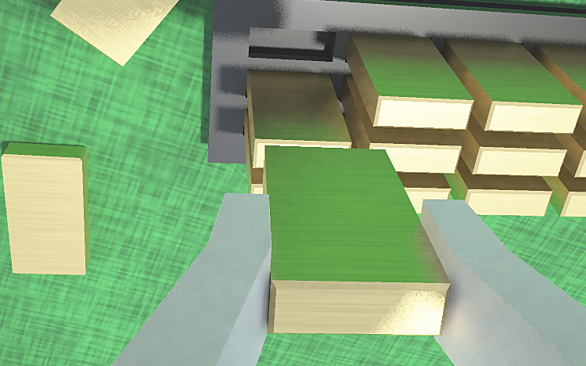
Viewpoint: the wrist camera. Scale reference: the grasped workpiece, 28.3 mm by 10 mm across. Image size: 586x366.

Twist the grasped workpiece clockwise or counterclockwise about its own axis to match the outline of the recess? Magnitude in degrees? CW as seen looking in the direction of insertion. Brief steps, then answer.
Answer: Across its tip, its midline runs from (267,163) to (378,167)
Matched to the recess, that would run from (267,162) to (378,168)
So it's rolled about 1° counterclockwise
=> clockwise, 1 deg

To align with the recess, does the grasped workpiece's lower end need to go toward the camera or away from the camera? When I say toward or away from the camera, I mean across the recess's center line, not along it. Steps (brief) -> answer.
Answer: Tip at (323,165), recess at (292,44)
Gap along the axis ≈ 79.7 mm
Pushed straight in, it lands at (291,38)
Its miss has a component of 6.3 px toward the camera
Scale that way ≈ 2.72 px/mm
Offset = 6.3 / 2.72 = 2.3 mm
=> away

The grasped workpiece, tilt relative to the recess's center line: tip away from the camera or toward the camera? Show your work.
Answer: Tip at (323,165)
50 mm back along its center line: (353,286)
If it were straight, that would be at (362,322)
The difference has a component of 34.8 px toward the camera
At about 4.26 px/mm, that's 34.8 / 4.26 = 8.2 mm
Its back end leans asin(8.2 / 50) = 9° that way, so its tip points away from the camera
=> away

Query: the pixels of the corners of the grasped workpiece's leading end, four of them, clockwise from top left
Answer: (268,147), (380,151), (376,182), (266,179)

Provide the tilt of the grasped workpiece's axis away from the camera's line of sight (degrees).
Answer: 24 deg

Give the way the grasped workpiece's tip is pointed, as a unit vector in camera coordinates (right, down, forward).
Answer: [-0.07, -0.35, 0.93]
